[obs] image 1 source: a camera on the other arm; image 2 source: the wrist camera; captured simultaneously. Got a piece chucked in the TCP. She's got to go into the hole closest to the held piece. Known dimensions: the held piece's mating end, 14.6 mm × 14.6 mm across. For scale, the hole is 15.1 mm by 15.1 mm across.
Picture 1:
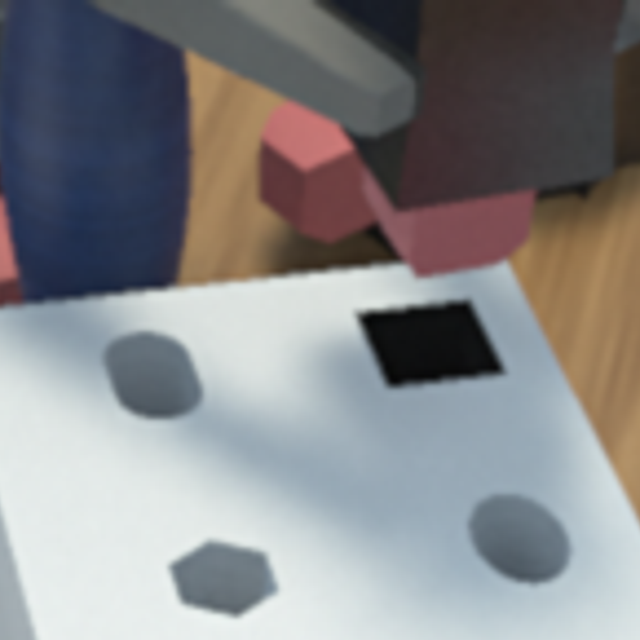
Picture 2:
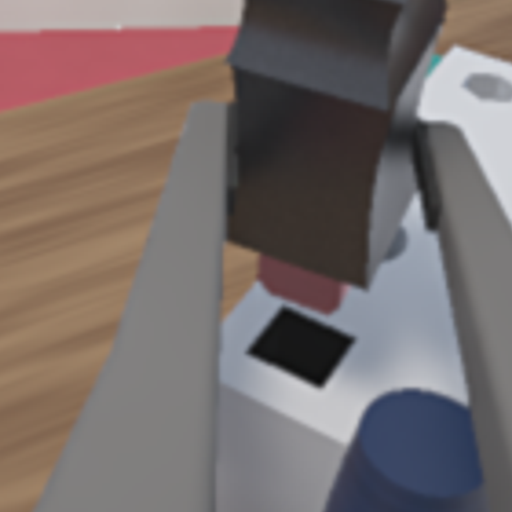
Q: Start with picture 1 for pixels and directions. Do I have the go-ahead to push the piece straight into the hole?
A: Not yet. Turn the piece 6° clockwise, as seen from its tail end. Then slide it straight in.
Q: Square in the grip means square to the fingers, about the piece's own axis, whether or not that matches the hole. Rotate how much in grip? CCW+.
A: +22°
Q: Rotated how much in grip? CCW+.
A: -22°
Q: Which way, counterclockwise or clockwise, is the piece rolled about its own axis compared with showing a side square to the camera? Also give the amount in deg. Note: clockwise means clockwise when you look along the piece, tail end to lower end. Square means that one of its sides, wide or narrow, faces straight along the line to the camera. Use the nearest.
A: counterclockwise, 27°
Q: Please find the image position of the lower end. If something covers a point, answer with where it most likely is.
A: (441,246)
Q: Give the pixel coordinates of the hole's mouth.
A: (429,342)
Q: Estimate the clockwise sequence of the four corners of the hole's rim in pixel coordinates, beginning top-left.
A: (353,311), (470,298), (507,374), (387,389)
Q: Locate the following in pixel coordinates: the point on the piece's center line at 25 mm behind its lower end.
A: (464,43)
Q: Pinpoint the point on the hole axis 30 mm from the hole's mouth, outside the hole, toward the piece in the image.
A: (456,116)
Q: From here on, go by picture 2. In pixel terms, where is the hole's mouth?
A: (301,345)
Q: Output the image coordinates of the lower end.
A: (309,286)
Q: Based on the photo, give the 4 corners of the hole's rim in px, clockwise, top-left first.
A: (282,304), (358,338), (322,391), (243,353)
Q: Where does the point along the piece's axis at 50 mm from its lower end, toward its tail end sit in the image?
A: (341,36)
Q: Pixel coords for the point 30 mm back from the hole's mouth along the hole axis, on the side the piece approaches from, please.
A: (320,208)
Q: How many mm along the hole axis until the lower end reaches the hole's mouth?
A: 13.4 mm
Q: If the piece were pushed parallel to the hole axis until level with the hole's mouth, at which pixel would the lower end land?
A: (301,345)
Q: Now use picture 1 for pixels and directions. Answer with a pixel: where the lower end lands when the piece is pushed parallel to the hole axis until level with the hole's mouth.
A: (429,342)
